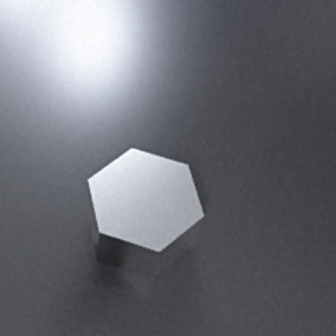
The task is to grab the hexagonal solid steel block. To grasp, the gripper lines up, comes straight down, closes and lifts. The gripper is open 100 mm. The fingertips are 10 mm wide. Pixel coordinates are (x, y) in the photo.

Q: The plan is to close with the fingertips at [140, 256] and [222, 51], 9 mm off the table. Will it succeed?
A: No.
